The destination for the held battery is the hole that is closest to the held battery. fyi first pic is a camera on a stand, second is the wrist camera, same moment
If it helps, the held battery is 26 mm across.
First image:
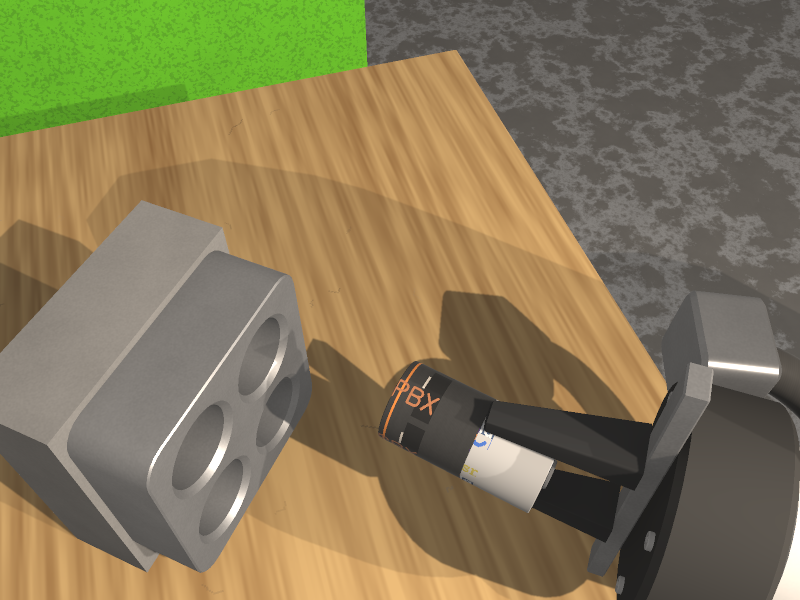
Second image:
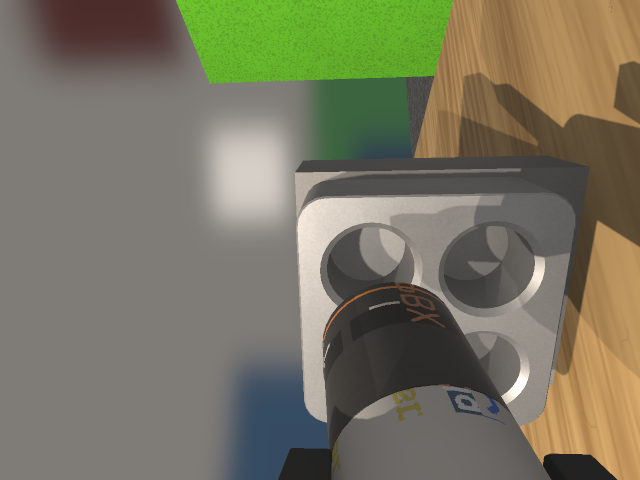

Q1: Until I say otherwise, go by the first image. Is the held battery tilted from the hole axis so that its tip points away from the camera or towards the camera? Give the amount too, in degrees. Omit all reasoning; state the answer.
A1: 2° towards
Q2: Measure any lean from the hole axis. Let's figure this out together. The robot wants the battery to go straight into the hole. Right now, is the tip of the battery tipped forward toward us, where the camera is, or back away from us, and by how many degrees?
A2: Forward toward us, 2 degrees.
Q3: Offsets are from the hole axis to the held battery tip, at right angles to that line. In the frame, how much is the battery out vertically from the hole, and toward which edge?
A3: 3 mm, toward the top edge
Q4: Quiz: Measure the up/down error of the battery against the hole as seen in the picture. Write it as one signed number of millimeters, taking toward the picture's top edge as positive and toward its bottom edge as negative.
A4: +3 mm
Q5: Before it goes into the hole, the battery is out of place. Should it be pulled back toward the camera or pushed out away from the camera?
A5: Pulled back
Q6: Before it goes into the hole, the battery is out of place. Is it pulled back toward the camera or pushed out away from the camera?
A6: Pushed out
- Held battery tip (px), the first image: [397, 398]
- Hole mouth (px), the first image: [264, 358]
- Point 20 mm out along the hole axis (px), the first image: [319, 379]
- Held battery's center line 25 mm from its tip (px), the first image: [470, 434]
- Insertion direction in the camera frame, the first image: [-0.91, -0.31, 0.25]
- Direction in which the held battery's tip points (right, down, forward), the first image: [-0.88, -0.41, 0.22]
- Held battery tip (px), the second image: [388, 340]
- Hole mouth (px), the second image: [370, 271]
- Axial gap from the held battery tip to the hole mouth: 0.045 m
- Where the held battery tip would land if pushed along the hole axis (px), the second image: [373, 258]
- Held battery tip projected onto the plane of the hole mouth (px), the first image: [271, 350]
